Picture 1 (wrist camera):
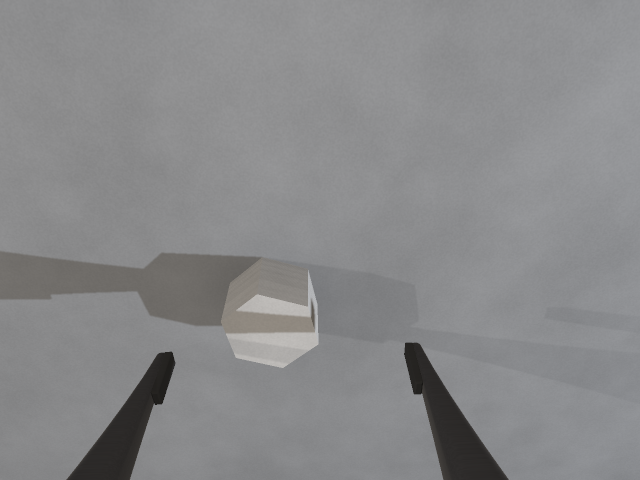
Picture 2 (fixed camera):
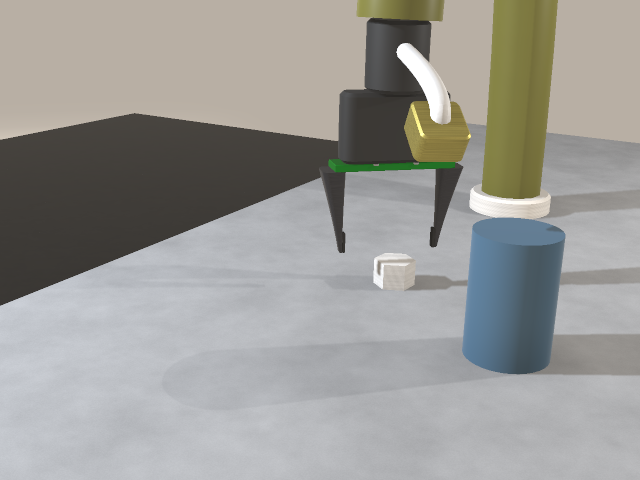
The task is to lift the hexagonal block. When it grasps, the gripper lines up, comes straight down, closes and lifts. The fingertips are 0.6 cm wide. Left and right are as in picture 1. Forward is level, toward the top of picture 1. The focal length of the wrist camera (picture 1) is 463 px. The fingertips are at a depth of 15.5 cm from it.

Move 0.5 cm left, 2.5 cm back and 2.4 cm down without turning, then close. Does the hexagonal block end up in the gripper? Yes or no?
No

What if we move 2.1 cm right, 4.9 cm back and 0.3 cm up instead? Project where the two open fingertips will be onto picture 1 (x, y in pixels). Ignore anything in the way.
(247, 451) and (446, 444)

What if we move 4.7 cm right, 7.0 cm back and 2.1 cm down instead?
(315, 432) and (484, 425)

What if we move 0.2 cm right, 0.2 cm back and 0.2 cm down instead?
(183, 357) and (409, 348)

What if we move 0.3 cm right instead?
(184, 356) and (414, 347)

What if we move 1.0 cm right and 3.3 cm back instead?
(215, 420) and (422, 412)
